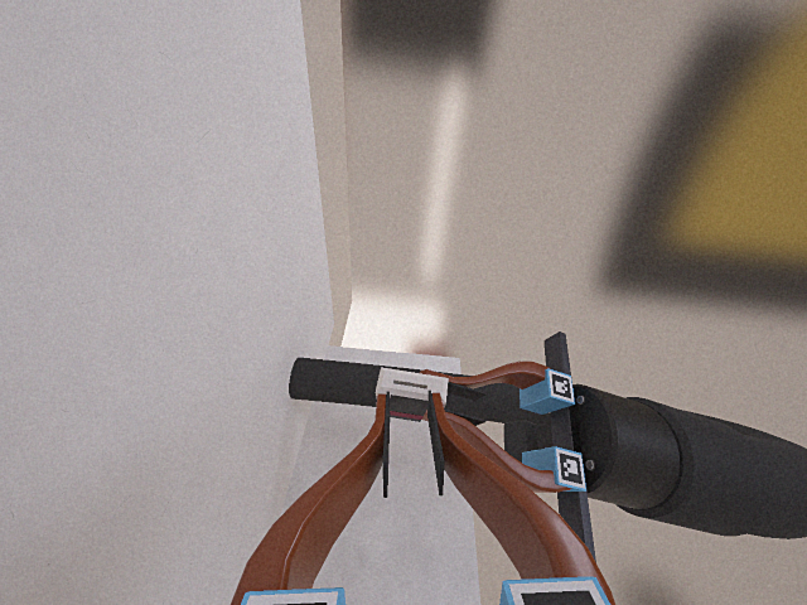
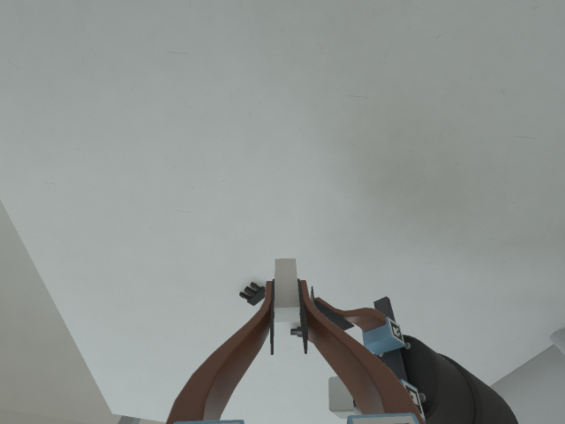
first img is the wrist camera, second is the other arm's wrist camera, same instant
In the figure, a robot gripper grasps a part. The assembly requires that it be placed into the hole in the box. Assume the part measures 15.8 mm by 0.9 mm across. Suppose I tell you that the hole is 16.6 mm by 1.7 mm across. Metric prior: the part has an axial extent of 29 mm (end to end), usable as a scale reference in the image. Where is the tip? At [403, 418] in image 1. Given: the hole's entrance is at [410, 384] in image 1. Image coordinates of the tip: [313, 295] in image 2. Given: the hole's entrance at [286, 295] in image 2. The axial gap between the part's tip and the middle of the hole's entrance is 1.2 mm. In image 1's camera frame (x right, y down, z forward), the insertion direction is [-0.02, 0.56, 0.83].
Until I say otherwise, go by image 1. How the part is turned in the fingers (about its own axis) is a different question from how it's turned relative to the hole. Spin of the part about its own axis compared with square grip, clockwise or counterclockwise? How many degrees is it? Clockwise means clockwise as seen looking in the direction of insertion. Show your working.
Across its tip, its midline runs from [386, 415] to [420, 421]
Square in the fingers, that would run from [385, 418] to [420, 418]
So it's rolled about 9° clockwise
So: 9° clockwise
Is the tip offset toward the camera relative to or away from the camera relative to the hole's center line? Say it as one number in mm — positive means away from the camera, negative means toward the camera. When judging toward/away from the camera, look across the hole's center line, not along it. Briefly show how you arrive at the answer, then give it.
Image 1: tip at [403, 418], hole at [410, 384]
Image 2: tip at [313, 295], hole at [286, 295]
Let g be the gap along the axis, d the offset away from image 1's camera, and s the offset to the right in image 1
s ≈ -2.6 mm
In image 1 it looks -15.3 mm out along the axis: 0.35 g + 0.94 d + 0.02 s = -15.3
In image 2 it looks -0.5 mm out along the axis: 0.58 g - 0.05 d + 0.81 s = -0.5
Solving: g = 1.3 mm, d = -16.7 mm
So: -16.7
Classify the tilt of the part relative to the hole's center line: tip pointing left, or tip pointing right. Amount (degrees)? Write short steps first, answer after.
Tip at [403, 418]
20 mm back along its center line: [408, 405]
If it were straight, that would be at [403, 405]
The difference has a component of 4.9 px right
At about 2.48 px/mm, that's 4.9 / 2.48 = 2.0 mm
Its rear end leans asin(2.0 / 20) = 6° that way, so its tip points left
So: 6° left
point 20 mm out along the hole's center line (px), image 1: [411, 368]
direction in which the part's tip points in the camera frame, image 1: [-0.12, 0.55, 0.83]
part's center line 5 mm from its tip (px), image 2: [312, 301]
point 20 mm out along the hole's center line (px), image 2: [286, 314]
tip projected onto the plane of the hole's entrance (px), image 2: [313, 294]
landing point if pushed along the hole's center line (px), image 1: [403, 419]
